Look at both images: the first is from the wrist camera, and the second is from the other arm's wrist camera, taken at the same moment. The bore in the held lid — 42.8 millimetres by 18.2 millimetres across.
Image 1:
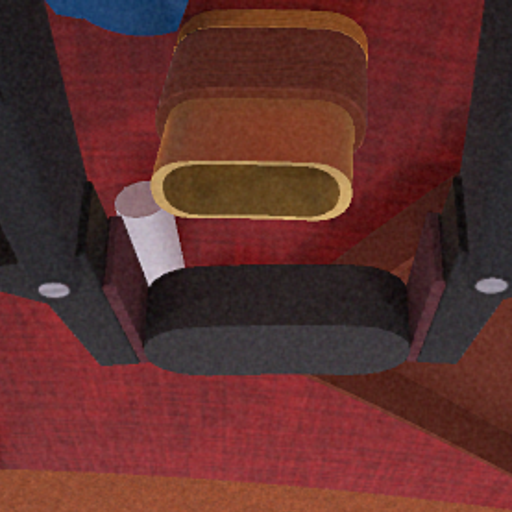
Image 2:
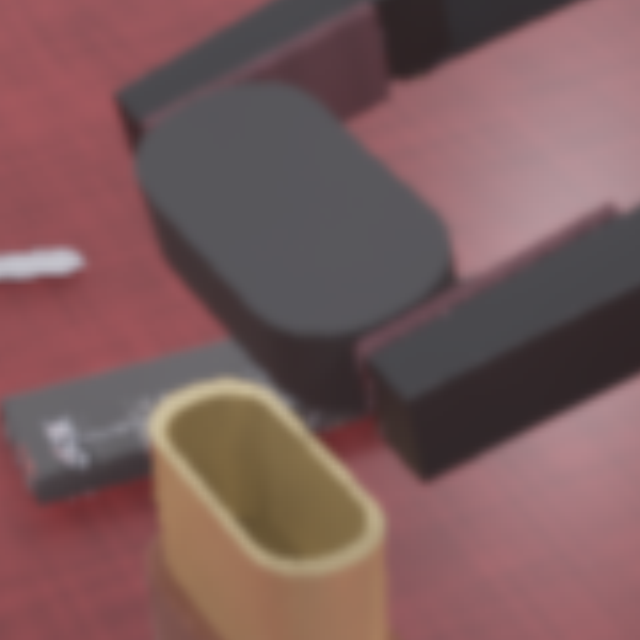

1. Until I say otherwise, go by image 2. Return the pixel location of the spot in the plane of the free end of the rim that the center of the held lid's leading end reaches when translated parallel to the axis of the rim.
[317, 496]
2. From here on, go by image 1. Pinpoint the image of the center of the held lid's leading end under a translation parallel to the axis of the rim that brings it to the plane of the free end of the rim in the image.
[288, 180]
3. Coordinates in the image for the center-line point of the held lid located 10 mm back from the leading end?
[277, 341]
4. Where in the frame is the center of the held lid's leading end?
[277, 293]
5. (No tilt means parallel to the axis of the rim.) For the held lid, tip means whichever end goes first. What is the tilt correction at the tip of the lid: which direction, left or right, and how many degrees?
Right, 4°
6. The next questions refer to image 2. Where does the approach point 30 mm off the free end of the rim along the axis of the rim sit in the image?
[248, 271]
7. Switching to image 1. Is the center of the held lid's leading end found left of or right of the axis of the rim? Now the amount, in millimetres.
Right, 7.5 mm
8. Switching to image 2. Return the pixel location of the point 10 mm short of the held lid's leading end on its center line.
[289, 214]
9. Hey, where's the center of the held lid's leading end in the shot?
[306, 281]
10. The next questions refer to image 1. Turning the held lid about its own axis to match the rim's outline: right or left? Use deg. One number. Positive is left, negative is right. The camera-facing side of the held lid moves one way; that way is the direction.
0
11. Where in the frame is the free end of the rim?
[250, 190]
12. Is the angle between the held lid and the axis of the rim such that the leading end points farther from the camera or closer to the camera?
Closer
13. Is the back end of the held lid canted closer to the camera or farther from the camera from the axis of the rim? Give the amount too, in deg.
Farther, 11°
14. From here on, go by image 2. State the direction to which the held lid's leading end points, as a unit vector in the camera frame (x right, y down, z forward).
[0.25, 0.61, 0.75]
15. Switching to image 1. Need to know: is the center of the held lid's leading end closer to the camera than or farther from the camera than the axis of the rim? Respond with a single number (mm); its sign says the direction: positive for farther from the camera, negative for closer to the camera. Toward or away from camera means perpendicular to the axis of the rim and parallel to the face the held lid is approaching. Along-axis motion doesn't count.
-4.3
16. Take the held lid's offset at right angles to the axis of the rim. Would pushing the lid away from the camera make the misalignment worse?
No
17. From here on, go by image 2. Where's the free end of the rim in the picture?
[263, 472]
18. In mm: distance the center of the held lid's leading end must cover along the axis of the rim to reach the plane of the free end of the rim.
31.6 mm
